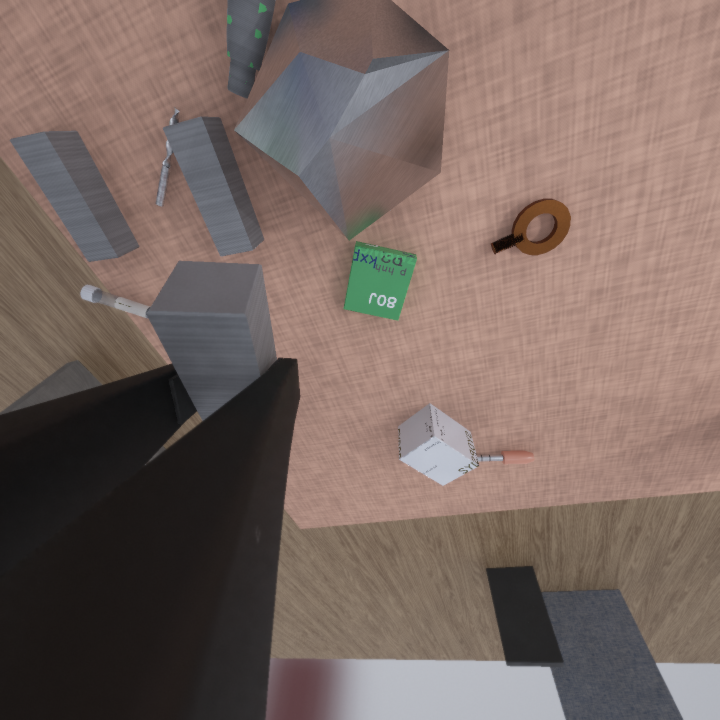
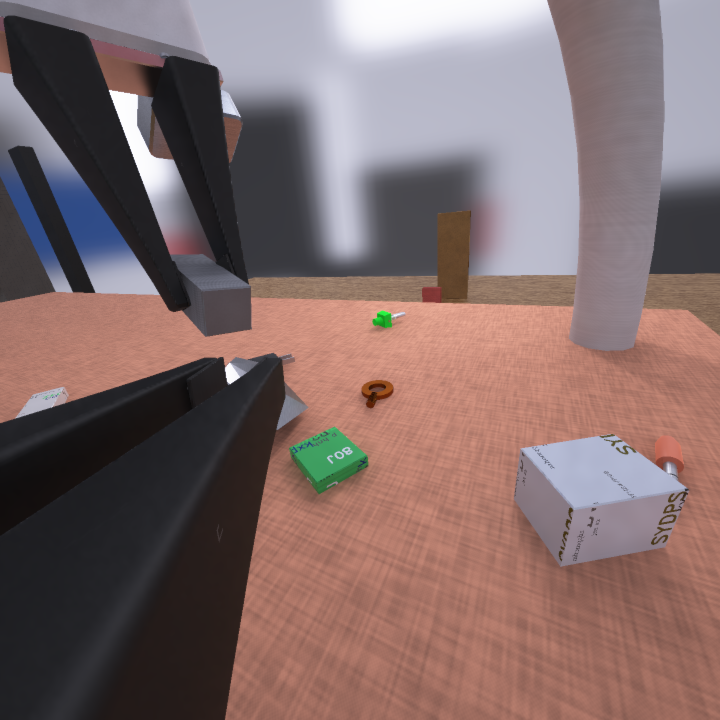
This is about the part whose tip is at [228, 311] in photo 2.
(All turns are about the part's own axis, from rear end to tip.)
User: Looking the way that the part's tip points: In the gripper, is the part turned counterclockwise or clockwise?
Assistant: Counterclockwise

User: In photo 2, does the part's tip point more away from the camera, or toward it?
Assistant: Toward
